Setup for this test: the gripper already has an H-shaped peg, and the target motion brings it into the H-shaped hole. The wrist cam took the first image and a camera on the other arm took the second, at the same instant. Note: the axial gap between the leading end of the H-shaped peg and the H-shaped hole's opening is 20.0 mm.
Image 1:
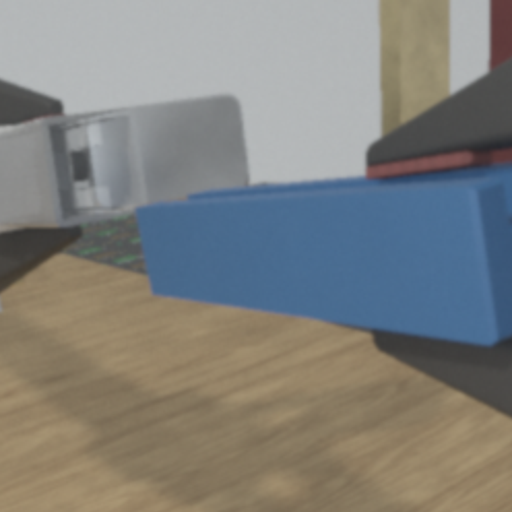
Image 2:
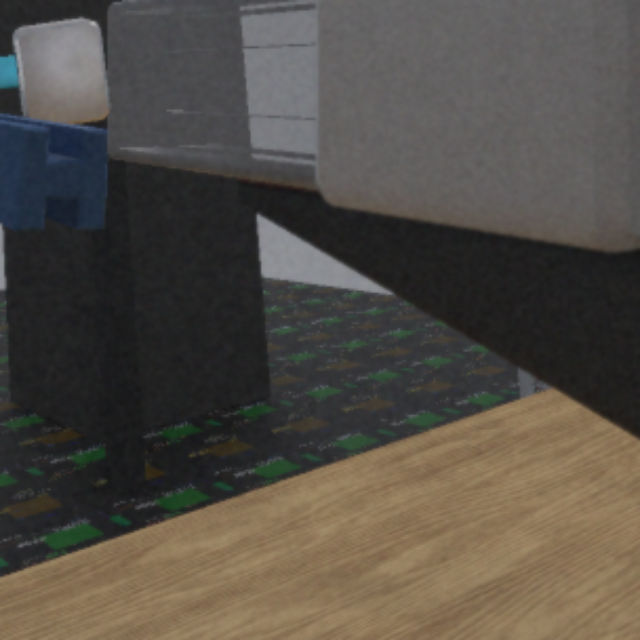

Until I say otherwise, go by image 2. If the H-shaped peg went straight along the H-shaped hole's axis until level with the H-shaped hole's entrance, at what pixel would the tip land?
(137, 194)

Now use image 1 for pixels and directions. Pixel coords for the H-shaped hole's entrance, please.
(96, 166)

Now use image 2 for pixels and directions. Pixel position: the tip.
(65, 179)

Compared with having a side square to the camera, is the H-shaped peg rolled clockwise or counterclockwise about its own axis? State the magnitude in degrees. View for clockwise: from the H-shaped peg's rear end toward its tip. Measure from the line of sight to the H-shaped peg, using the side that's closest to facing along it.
Clockwise, 13°

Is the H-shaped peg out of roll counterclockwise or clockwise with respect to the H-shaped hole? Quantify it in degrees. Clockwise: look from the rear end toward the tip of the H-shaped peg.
Counterclockwise, 3°

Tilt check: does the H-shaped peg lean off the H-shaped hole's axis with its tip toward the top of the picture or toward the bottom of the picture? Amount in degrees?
Down, 2°

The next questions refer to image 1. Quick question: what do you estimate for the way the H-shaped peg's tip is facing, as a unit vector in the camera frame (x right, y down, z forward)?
[-0.42, -0.02, 0.91]

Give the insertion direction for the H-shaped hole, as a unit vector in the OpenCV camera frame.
[-0.48, -0.04, 0.88]

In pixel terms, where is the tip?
(179, 241)

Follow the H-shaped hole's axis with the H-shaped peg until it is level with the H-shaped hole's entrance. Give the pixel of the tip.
(130, 239)

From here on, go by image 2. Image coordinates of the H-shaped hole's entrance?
(168, 81)

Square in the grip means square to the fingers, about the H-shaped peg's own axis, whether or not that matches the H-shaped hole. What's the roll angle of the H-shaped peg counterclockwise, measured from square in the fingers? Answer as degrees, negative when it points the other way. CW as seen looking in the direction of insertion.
12

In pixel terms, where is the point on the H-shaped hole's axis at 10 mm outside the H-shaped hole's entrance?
(128, 80)

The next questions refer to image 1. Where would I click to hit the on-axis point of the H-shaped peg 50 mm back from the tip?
(348, 244)

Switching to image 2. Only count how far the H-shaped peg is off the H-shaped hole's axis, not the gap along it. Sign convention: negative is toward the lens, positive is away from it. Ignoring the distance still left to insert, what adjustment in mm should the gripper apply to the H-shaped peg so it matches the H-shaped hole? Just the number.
4.3

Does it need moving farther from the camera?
Yes.

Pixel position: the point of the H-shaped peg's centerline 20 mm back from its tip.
(14, 165)

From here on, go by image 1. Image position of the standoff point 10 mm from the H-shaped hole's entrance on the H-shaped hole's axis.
(118, 163)

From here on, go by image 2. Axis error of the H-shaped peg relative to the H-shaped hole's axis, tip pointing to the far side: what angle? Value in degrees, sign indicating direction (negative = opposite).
-3

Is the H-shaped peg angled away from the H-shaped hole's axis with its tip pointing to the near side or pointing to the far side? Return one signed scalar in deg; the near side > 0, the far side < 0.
3
